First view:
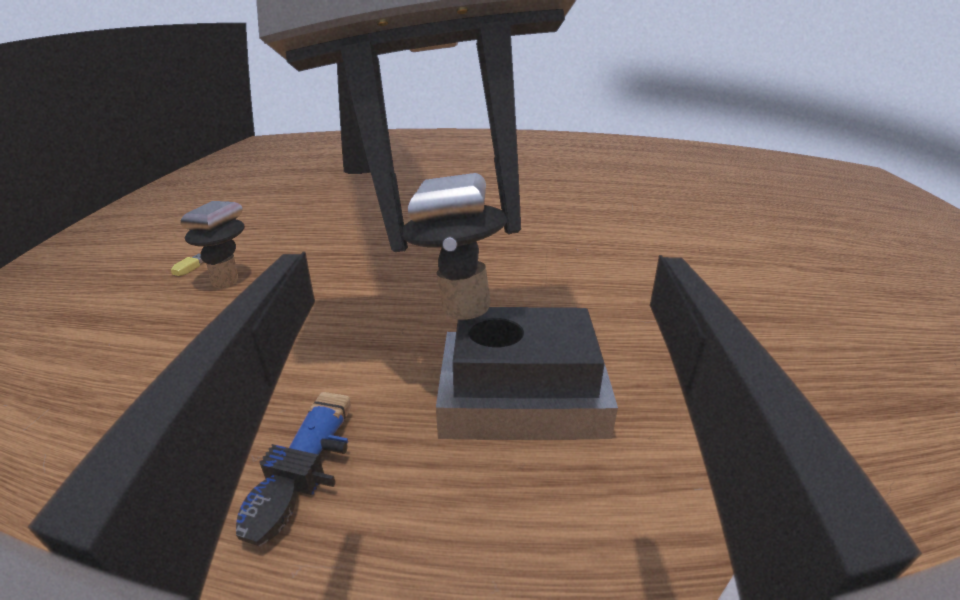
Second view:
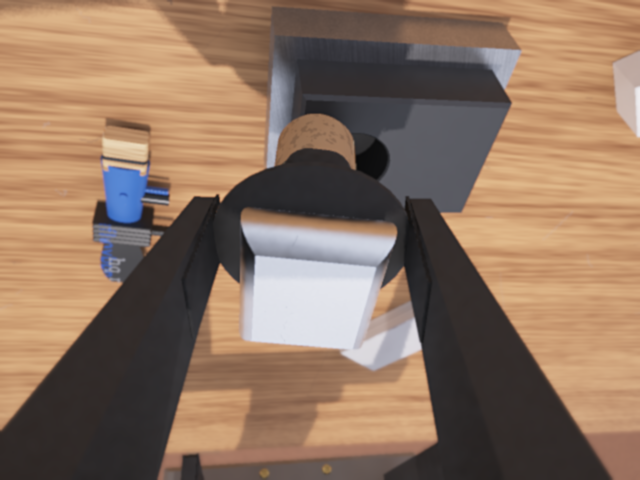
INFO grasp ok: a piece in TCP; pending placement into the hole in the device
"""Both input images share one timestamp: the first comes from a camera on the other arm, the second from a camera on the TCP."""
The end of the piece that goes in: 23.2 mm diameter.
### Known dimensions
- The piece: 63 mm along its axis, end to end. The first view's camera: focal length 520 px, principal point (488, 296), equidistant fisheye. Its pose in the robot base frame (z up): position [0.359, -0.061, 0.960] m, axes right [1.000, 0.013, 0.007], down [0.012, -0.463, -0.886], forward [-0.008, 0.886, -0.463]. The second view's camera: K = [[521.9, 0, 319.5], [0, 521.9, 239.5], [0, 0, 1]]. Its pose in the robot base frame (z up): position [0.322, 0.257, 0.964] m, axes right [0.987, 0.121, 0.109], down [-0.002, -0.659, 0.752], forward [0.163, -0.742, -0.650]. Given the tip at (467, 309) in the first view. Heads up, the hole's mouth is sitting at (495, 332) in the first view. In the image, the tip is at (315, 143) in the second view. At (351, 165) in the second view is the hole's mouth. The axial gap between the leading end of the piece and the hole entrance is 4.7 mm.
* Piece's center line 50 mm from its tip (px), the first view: (451, 209)
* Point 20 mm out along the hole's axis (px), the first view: (496, 293)
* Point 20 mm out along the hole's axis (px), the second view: (360, 208)
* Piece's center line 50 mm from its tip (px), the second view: (310, 264)
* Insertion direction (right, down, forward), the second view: [-0.11, -0.75, 0.65]
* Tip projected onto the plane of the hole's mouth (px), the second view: (314, 133)
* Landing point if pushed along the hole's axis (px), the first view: (467, 318)
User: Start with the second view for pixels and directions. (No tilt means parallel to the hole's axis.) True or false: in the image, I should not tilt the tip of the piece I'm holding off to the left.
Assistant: False
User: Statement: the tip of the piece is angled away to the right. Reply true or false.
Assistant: true
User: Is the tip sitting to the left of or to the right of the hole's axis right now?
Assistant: Left
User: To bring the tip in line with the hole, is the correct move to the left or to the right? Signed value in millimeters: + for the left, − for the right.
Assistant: -9.6
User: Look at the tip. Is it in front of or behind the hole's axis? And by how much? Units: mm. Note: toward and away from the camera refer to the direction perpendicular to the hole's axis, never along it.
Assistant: In front, 15.8 mm
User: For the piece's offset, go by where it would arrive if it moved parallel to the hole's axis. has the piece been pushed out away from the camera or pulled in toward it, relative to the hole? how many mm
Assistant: pulled in toward the camera, 15.8 mm
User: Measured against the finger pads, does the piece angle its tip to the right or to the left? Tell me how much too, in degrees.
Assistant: 0°
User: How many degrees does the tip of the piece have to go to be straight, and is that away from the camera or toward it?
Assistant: 6°, toward the camera
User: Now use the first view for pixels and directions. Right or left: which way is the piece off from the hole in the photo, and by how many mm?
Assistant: Left, 13.4 mm
